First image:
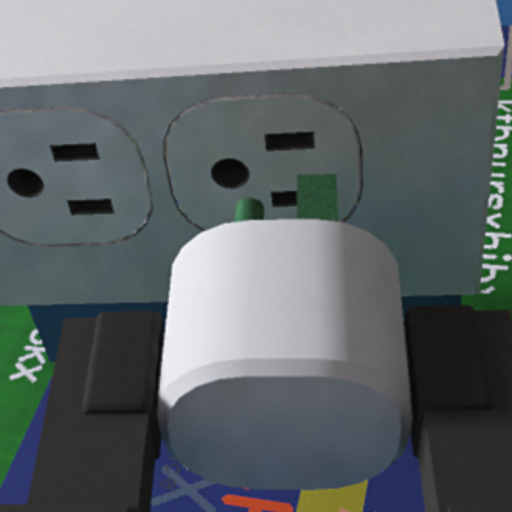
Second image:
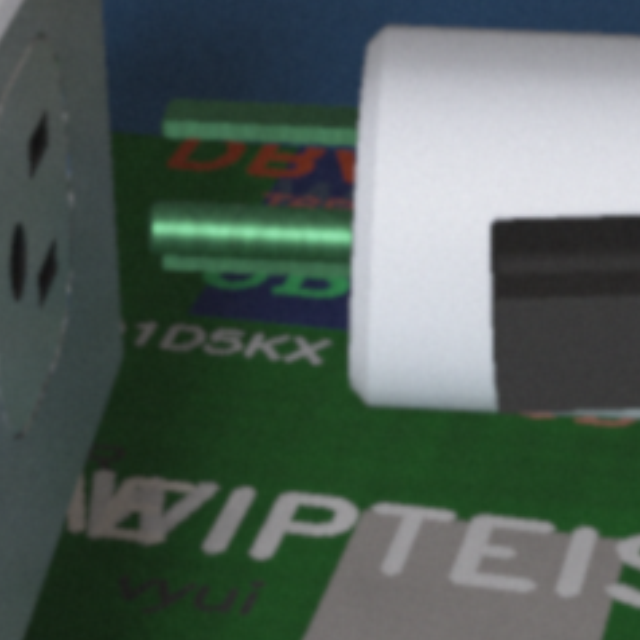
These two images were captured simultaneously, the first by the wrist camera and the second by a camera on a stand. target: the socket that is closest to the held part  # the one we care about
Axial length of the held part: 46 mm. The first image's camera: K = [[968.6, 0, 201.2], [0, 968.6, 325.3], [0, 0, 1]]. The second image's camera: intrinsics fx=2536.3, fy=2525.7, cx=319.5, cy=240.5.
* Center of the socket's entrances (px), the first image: [263, 172]
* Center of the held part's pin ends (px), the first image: [285, 205]
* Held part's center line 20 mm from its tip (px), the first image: [284, 295]
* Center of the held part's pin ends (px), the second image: [158, 203]
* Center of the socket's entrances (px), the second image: [31, 233]
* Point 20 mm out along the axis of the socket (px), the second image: [258, 238]
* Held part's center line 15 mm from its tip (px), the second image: [327, 211]
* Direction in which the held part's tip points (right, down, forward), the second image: [-1.00, -0.05, 0.04]
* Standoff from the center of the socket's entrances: 11 mm
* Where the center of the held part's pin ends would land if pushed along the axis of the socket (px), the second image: [40, 201]
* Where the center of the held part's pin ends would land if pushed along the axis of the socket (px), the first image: [287, 165]
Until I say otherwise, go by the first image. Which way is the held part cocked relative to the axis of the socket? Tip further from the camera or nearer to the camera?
Nearer
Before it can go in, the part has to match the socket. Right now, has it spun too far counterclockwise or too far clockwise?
clockwise
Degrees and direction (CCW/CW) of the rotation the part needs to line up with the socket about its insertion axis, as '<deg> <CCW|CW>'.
4 CCW
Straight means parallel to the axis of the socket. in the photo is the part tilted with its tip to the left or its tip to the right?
left
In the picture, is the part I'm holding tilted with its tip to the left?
Yes
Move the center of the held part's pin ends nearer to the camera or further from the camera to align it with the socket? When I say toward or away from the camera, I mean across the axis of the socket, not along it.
Further
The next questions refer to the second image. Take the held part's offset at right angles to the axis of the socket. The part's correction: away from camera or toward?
Toward the camera.
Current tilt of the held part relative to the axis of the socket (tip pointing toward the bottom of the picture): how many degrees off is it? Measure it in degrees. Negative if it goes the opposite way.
-1
